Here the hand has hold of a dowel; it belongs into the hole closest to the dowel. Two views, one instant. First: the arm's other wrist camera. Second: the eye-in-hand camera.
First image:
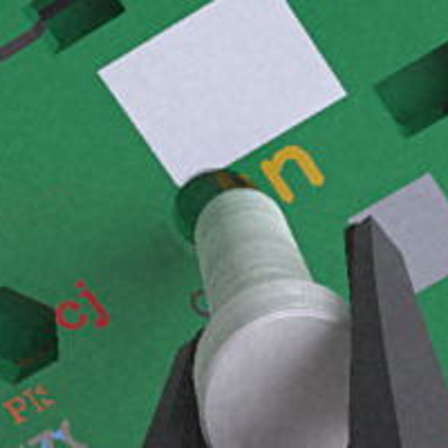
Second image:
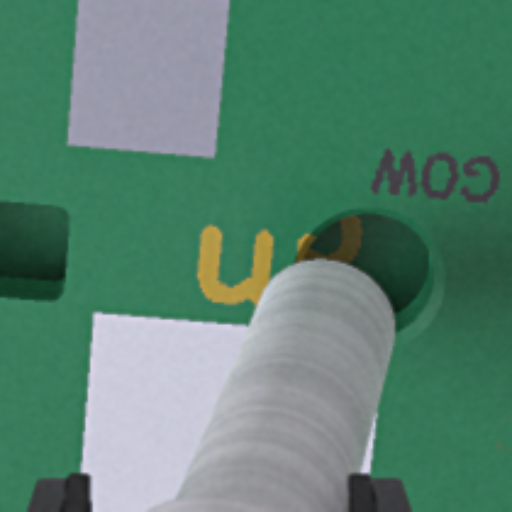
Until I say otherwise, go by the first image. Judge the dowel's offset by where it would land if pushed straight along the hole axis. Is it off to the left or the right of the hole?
right
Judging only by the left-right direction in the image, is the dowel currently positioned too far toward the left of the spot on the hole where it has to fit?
No
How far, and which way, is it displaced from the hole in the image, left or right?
4 mm right
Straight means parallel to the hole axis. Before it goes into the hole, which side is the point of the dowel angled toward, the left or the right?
It's angled toward the left.
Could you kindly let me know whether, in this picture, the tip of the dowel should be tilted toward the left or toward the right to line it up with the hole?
The tip should be tilted toward the right.
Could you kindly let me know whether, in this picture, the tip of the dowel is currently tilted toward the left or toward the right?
The tip is tilted toward the left.
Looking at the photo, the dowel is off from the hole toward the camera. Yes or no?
Yes
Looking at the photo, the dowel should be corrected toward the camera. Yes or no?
No
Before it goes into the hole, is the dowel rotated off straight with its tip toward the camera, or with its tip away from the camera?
It's rotated with its tip away from the camera.
